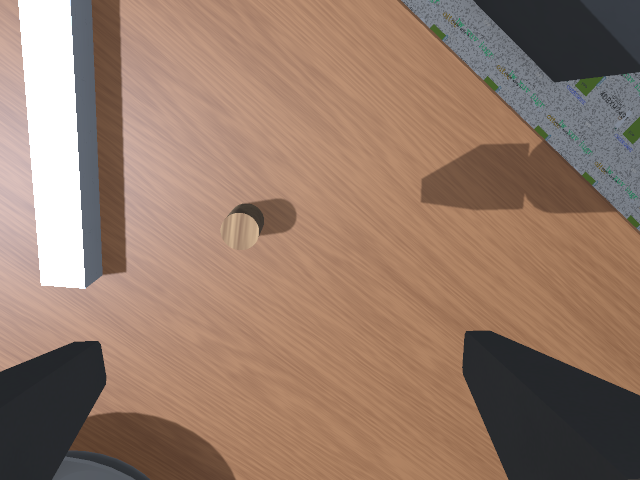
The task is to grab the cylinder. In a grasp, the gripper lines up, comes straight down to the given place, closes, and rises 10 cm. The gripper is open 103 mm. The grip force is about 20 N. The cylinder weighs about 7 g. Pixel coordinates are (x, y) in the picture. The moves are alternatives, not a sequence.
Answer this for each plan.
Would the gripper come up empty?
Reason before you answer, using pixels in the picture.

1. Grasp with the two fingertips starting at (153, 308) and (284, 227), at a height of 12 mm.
Way in: clear.
The fingers overlap it by 16 mm from their tips.
They only catch its edge, so the first finger pushes it aside.
Answer: Yes

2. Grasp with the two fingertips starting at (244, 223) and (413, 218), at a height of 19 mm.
Way in: a finger hits the cylinder at (242, 235).
Answer: Yes

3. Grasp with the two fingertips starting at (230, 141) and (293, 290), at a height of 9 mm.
Way in: clear.
The fingers overlap it by 20 mm from their tips.
Width at the pads: 21 mm
Once gripped, the pads press on it about 15° from head-on.
Weight: about 7 g
Center of mass: (243, 225), 9 mm horizontally from the middle of where it's gripped
The pads can hold that.
Answer: No

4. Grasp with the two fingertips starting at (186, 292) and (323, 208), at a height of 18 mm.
Way in: clear.
The fingers overlap it by 11 mm from their tips.
They meet a corner or a slope.
That's too steep for friction to hold.
Answer: Yes

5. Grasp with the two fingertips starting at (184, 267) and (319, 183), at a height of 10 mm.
Way in: clear.
The fingers overlap it by 19 mm from their tips.
Width at the pads: 22 mm
Once gripped, the pads press on it head-on.
Weight: about 7 g
Center of mass: (243, 225), 3 mm horizontally from the middle of where it's gripped
The pads can hold that.
Answer: No

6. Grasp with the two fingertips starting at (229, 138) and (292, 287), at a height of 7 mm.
Way in: clear.
The fingers overlap it by 22 mm from their tips.
Width at the pads: 22 mm
Once gripped, the pads press on it about 5° from head-on.
Weight: about 7 g
Center of mass: (243, 225), 9 mm horizontally from the middle of where it's gripped
The pads can hold that.
Answer: No
